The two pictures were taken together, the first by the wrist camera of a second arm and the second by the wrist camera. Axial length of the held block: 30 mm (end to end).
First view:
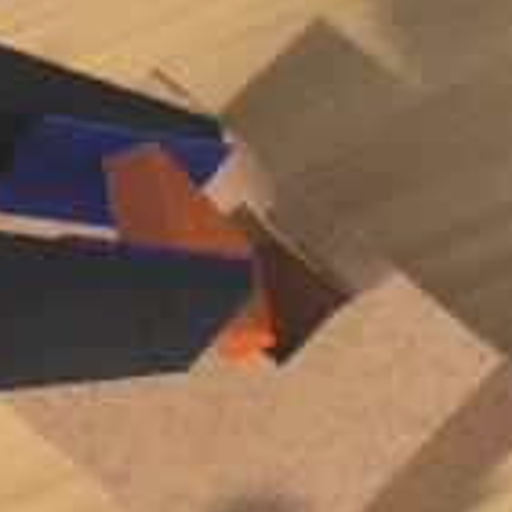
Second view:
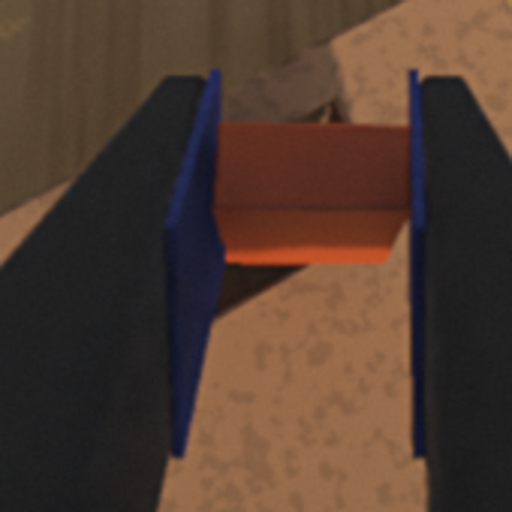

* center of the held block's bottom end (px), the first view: (240, 302)
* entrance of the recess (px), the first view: (261, 279)
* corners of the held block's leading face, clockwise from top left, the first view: (204, 262), (252, 244), (277, 343), (228, 362)
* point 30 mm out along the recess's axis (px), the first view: (171, 182)
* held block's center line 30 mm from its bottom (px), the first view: (139, 202)
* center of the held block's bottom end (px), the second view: (306, 228)
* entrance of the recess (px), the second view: (270, 205)
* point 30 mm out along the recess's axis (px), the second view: (279, 129)
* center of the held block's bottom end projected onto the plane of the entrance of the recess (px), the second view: (305, 233)
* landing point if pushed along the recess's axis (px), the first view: (247, 310)
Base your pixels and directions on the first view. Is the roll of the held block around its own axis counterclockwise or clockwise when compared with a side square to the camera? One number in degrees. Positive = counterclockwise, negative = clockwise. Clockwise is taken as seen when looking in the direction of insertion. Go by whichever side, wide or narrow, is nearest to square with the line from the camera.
-26
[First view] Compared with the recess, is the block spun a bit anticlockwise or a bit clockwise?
clockwise
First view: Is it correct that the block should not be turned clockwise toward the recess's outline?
Yes
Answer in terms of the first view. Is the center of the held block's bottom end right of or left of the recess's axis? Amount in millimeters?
left, 1.0 mm
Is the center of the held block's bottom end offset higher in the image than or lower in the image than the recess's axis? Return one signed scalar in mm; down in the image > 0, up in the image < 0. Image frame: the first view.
4.1
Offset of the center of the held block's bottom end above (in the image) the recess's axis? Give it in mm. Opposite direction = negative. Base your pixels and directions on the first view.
-4.1
